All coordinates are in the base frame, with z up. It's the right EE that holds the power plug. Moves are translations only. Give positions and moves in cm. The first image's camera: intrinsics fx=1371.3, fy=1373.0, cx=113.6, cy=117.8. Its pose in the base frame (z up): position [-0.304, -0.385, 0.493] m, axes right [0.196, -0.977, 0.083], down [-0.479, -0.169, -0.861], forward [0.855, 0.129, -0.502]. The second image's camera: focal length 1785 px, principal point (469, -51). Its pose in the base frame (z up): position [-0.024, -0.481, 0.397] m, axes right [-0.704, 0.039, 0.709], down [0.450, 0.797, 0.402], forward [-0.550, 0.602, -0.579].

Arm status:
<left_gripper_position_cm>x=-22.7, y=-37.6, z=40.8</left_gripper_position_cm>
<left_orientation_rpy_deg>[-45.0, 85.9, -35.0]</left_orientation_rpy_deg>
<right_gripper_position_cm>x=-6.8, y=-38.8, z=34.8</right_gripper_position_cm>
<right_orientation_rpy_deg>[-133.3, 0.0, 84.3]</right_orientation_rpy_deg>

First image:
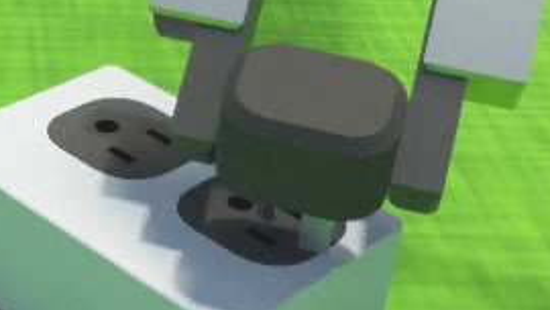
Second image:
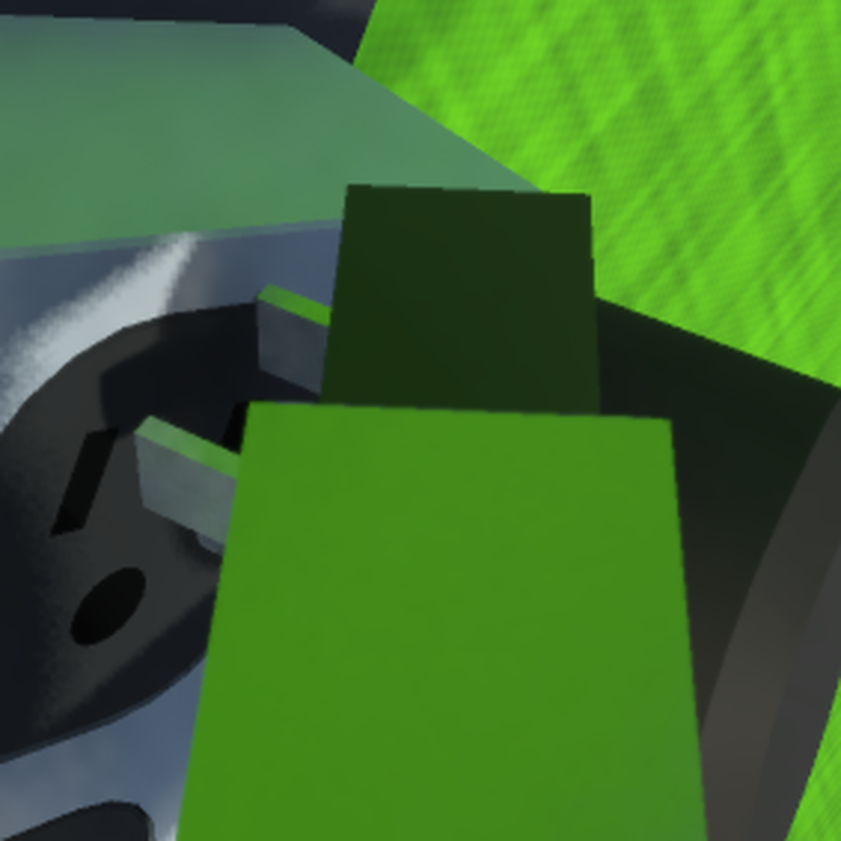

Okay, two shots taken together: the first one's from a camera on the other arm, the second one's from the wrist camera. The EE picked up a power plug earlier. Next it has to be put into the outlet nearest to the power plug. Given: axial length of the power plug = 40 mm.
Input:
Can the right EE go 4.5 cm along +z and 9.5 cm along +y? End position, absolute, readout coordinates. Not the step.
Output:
x=-6.8, y=-29.3, z=39.3
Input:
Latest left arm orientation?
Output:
[-45.0, 85.9, -35.0]
